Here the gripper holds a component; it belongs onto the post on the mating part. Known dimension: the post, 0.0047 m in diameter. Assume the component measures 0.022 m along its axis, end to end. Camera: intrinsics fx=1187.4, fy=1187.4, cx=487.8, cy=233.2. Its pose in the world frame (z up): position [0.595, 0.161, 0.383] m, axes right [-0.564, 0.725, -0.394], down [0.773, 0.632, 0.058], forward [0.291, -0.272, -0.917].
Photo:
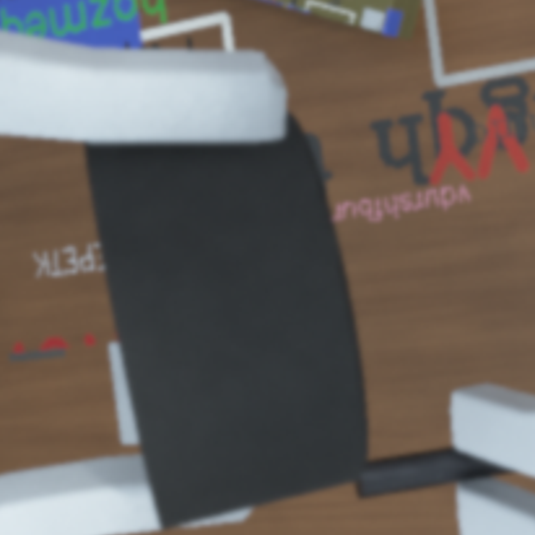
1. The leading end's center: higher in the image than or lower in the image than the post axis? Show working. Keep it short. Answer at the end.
Leading end at (321, 293), post at (357, 480)
Gap along the axis ≈ 4.5 mm
Pushed straight on, it lands at (360, 288)
Its miss has a component of 189.3 px up in the image
Scale that way ≈ 8.4 px/mm
Offset = 189.3 / 8.4 = 22.5 mm
Answer: higher
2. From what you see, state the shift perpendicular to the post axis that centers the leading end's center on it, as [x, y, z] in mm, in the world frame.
[23.2, 11.2, -8.5]
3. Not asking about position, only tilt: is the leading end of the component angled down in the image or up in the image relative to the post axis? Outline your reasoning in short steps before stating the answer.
Leading end at (321, 293)
20 mm back along its center line: (141, 330)
If it were straight, that would be at (139, 313)
The difference has a component of 15.7 px down in the image
At about 9.19 px/mm, that's 15.7 / 9.19 = 1.7 mm
Its tail end leans asin(1.7 / 20) = 5° that way, so its leading end points up in the image
Answer: up
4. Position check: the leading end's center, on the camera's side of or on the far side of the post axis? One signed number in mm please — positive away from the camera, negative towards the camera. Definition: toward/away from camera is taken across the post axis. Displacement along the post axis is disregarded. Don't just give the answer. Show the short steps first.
Leading end at (321, 293), post at (357, 480)
Gap along the axis ≈ 4.5 mm
Pushed straight on, it lands at (360, 288)
Its miss has a component of 27.1 px towards the camera
Scale that way ≈ 1.81 px/mm
Offset = 27.1 / 1.81 = 15.0 mm
Answer: -15.0
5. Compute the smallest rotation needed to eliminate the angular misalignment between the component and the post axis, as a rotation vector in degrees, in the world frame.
[0, -5, -4]
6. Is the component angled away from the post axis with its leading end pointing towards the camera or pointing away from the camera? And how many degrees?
towards, 4°
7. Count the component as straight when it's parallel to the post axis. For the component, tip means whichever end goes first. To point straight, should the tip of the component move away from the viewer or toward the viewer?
away
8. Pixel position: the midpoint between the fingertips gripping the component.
(268, 307)
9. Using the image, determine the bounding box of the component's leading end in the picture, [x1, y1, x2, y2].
[280, 107, 370, 478]
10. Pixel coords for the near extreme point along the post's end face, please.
(361, 481)
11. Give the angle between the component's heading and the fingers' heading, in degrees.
10°
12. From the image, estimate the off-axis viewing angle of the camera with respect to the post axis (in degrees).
78°
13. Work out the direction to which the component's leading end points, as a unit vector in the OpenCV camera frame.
[0.94, -0.19, 0.27]
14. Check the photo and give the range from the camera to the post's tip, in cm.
15.2 cm
